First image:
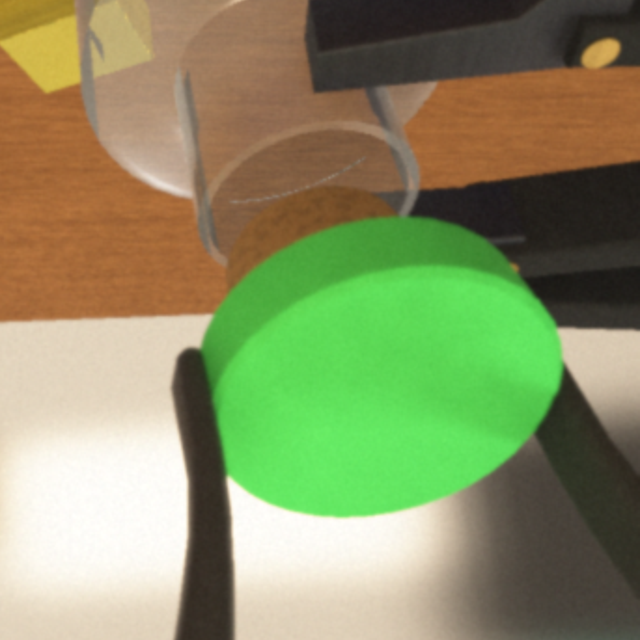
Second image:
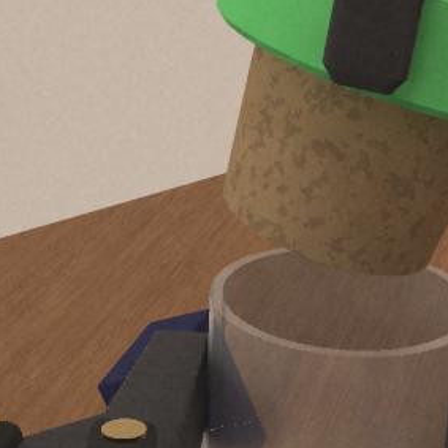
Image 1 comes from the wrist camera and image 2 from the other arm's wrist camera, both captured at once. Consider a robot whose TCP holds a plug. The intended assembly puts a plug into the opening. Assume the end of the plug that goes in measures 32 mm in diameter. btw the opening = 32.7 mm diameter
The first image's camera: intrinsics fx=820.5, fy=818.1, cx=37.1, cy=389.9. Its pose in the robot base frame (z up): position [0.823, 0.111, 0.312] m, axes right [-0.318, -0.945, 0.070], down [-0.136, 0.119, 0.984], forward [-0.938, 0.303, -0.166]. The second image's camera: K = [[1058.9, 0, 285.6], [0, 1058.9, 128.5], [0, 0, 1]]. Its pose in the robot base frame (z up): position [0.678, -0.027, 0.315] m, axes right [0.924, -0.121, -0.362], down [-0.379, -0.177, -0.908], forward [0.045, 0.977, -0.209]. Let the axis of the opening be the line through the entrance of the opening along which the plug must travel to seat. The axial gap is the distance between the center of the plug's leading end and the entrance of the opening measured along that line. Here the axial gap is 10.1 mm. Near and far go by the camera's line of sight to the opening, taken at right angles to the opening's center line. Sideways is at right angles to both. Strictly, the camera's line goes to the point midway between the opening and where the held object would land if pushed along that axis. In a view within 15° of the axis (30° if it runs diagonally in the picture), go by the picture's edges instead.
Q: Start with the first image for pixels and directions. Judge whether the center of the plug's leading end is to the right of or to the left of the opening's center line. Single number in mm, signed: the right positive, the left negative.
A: -1
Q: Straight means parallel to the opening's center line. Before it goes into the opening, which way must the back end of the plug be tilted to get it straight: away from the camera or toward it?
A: The back end must be tilted 14° away from the camera.
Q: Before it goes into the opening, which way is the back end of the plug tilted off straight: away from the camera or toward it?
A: The back end is tilted 14° toward the camera.
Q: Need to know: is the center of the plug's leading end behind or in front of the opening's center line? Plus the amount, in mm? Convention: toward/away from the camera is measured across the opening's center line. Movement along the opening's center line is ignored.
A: 3 mm behind
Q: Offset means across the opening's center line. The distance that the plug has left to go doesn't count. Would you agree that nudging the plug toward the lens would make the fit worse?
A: No
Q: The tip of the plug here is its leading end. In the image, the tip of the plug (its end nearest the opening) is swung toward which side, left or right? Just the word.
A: left
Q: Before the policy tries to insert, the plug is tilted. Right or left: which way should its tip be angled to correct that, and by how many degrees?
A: Right, 5 degrees
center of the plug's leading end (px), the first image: [314, 265]
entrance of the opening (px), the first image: [305, 208]
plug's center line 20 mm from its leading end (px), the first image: [347, 339]
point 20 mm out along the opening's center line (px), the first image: [331, 299]
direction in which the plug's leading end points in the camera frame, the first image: [0.01, -0.66, 0.75]
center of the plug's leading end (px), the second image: [326, 221]
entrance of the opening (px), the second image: [343, 294]
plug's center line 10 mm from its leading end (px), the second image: [351, 152]
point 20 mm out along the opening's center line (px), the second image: [354, 151]
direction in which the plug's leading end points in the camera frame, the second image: [-0.31, 0.91, 0.27]
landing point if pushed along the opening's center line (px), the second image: [322, 292]
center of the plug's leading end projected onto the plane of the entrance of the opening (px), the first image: [302, 221]
